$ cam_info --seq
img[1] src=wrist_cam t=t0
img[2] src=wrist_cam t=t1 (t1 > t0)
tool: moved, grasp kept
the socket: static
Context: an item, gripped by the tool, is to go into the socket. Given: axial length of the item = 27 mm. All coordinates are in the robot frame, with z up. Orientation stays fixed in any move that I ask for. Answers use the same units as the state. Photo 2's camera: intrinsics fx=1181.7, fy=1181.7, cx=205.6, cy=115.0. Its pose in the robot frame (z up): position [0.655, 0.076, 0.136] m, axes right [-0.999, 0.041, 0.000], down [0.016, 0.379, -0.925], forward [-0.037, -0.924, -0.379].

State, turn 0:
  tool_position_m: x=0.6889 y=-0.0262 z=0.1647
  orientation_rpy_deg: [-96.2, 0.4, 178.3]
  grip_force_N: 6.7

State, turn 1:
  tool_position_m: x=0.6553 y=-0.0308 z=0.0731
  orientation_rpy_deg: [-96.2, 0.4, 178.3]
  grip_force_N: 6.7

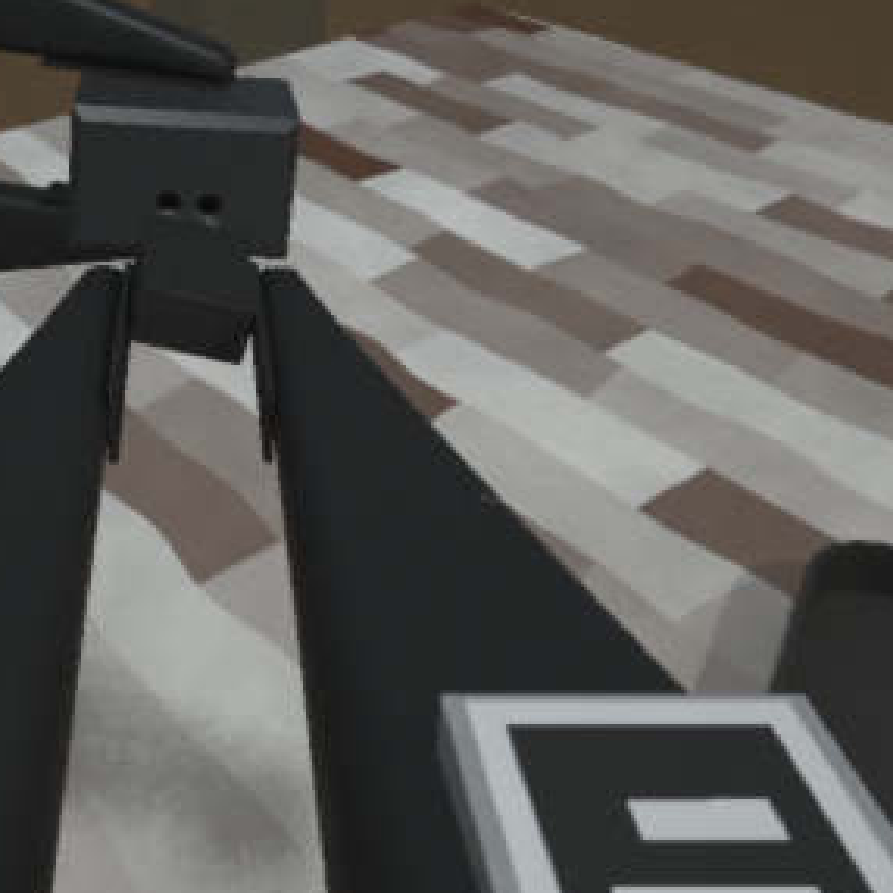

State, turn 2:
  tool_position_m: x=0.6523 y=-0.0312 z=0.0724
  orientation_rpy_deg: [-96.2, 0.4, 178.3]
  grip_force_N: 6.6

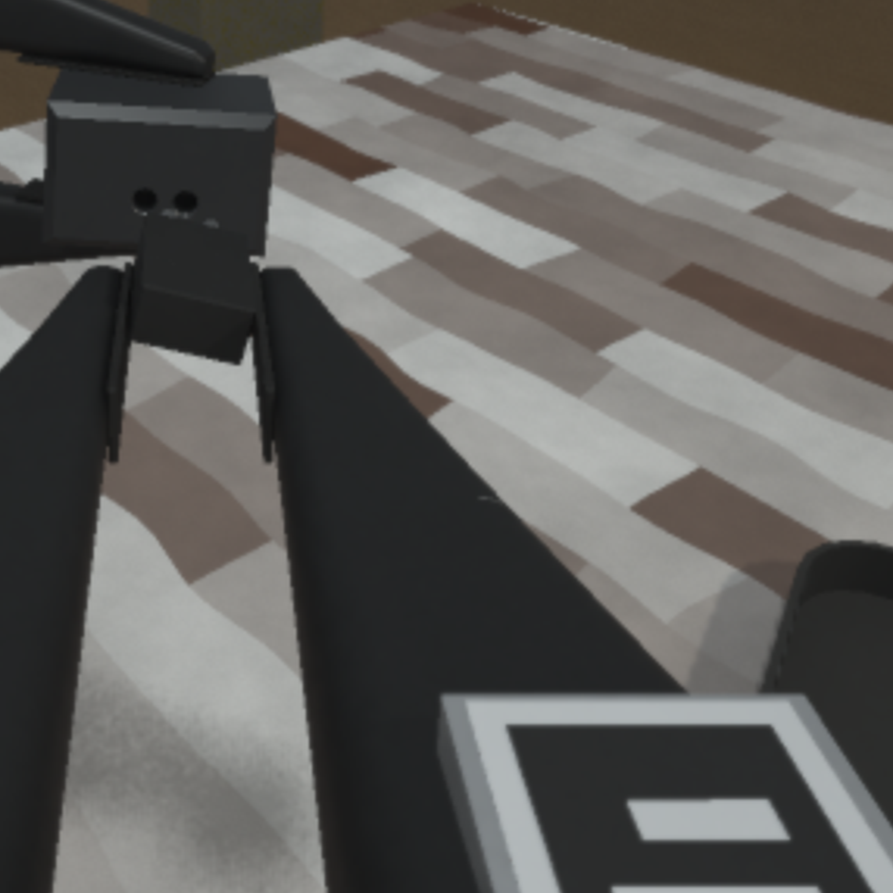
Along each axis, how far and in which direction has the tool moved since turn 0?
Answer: x=-0.0366 y=-0.0050 z=-0.0923
